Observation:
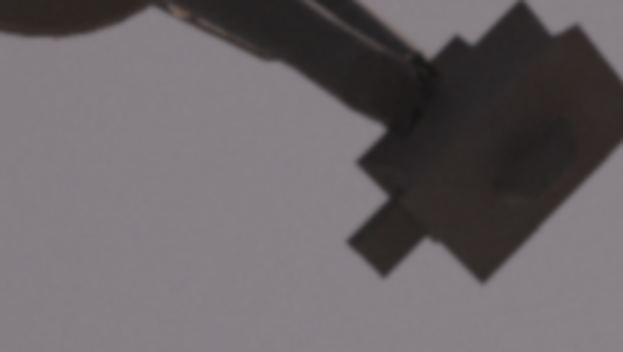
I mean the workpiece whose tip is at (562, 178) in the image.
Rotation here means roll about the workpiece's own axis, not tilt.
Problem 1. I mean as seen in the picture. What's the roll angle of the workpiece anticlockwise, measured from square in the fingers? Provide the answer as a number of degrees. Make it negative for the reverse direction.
-18

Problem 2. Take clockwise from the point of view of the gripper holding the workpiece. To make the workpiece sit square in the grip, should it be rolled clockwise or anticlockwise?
clockwise

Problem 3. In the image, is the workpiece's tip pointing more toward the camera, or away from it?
toward

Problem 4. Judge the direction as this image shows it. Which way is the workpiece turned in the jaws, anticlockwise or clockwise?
clockwise

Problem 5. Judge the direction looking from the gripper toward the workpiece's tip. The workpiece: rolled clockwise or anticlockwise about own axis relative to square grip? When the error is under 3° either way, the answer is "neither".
anticlockwise
